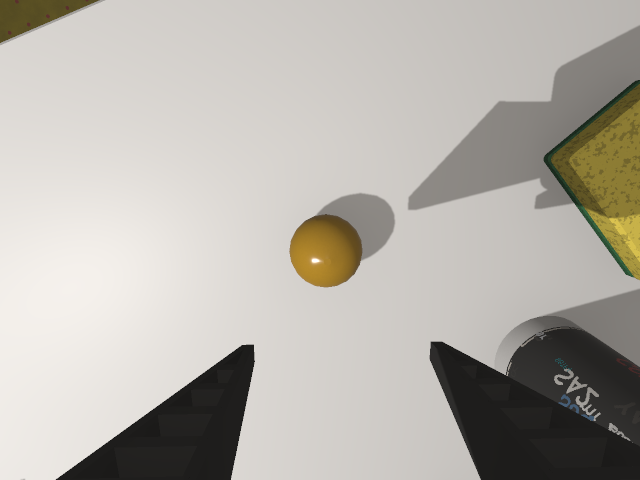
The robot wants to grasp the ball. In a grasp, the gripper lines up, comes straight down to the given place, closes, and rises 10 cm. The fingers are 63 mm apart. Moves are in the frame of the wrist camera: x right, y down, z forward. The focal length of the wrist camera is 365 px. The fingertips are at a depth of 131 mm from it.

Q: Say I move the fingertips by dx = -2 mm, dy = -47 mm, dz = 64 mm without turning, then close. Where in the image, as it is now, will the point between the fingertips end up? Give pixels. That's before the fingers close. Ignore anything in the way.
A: (330, 226)

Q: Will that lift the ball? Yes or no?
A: No
